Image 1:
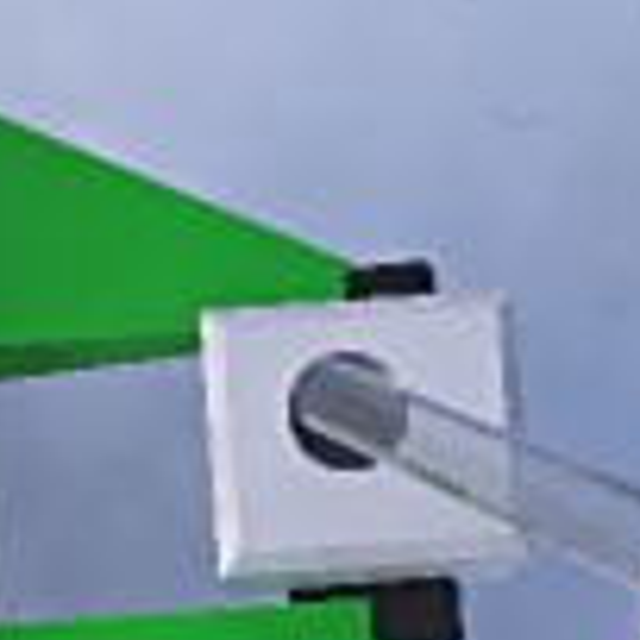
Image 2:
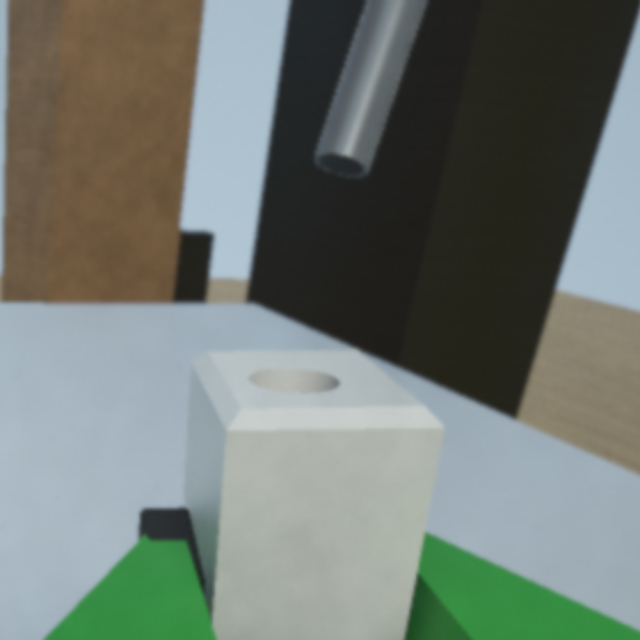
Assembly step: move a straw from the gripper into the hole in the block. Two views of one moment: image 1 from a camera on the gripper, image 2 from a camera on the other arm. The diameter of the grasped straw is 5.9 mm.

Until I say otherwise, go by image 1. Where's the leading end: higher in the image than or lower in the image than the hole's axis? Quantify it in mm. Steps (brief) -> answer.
Leading end at (328, 395), hole at (348, 411)
Gap along the axis ≈ 24.5 mm
Pushed straight in, it lands at (325, 434)
Its miss has a component of 23.4 px toward the bottom of the picture
Scale that way ≈ 10.87 px/mm
Offset = 23.4 / 10.87 = 2.2 mm
Answer: lower, 2.2 mm

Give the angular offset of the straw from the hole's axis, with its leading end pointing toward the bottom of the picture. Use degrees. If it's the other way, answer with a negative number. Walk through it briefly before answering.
Leading end at (328, 395)
50 mm back along its center line: (605, 522)
If it were straight, that would be at (339, 276)
The difference has a component of 232.1 px toward the bottom of the picture
At about 16.01 px/mm, that's 232.1 / 16.01 = 14.5 mm
Its tail end leans asin(14.5 / 50) = 17° that way, so its leading end points toward the top of the picture
Answer: -17

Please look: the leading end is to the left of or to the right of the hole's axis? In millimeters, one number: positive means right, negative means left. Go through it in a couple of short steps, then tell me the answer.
Leading end at (328, 395), hole at (348, 411)
Gap along the axis ≈ 24.5 mm
Pushed straight in, it lands at (325, 434)
Its miss has a component of 23.4 px left
Scale that way ≈ 10.88 px/mm
Offset = 23.4 / 10.88 = 2.2 mm
Answer: -2.2

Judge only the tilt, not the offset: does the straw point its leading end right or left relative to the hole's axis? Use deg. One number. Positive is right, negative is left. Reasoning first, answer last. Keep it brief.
Leading end at (328, 395)
50 mm back along its center line: (605, 522)
If it were straight, that would be at (339, 276)
The difference has a component of 272.8 px right
At about 15.99 px/mm, that's 272.8 / 15.99 = 17.1 mm
Its tail end leans asin(17.1 / 50) = 20° that way, so its leading end points left
Answer: -20
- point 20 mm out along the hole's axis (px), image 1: (353, 377)
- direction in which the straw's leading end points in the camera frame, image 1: [-0.37, -0.29, 0.88]
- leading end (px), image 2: (341, 165)
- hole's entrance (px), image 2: (293, 380)
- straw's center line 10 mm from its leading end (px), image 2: (372, 71)
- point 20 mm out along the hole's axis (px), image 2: (312, 207)
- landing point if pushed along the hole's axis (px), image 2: (314, 385)
